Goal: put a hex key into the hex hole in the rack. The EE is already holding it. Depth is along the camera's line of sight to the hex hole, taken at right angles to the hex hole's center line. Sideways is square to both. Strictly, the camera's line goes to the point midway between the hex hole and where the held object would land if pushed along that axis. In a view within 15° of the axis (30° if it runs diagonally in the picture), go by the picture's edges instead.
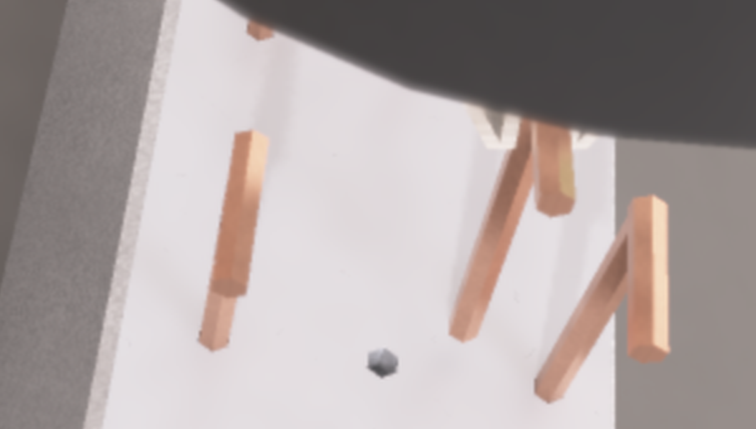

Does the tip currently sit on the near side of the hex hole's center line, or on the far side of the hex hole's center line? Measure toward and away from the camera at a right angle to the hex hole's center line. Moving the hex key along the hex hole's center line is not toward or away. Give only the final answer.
Far side
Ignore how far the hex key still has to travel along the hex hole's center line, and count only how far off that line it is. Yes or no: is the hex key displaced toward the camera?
No
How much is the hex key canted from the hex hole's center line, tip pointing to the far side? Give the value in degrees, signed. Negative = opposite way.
-6
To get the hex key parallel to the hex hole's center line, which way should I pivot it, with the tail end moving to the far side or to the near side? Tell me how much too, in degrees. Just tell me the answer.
Near side, 6°
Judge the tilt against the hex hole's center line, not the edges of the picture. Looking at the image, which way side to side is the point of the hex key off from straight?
Right
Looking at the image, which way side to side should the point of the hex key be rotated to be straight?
Left
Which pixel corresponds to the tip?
(462, 330)
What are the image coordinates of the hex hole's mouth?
(382, 362)
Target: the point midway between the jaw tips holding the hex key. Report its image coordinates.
(536, 120)
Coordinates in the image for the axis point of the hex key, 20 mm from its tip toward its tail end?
(497, 229)
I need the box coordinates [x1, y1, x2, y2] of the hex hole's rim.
[367, 347, 398, 377]
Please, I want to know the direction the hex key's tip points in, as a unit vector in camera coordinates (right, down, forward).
[-0.14, 0.61, 0.78]
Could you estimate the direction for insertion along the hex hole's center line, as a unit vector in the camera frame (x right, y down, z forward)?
[-0.15, 0.52, 0.84]
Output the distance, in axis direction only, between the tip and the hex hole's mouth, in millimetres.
4.3 mm
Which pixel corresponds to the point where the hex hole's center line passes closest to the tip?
(388, 346)
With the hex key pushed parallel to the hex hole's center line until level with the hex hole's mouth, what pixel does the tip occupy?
(454, 346)
